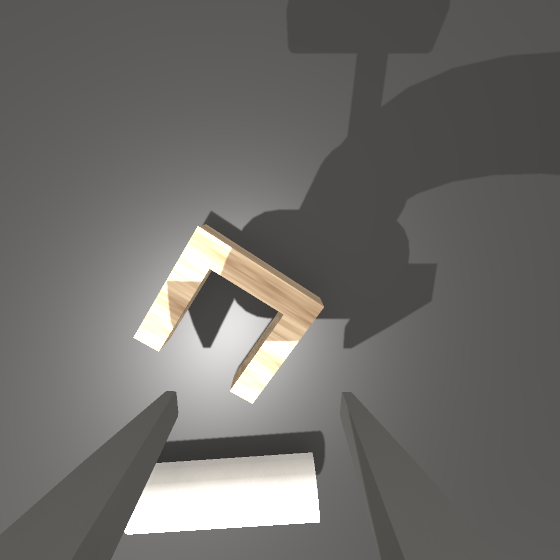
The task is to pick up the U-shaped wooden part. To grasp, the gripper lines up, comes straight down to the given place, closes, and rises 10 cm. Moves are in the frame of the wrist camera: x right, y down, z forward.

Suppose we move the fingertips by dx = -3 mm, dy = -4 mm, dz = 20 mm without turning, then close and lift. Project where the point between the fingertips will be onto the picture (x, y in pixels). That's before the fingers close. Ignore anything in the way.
(256, 381)

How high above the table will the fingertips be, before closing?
22 mm

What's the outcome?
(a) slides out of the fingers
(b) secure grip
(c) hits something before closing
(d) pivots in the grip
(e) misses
e

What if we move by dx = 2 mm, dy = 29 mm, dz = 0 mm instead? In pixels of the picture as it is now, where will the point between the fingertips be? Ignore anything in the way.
(263, 456)

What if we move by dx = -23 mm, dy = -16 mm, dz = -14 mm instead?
(209, 382)

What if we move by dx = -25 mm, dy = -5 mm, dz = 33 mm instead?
(224, 373)
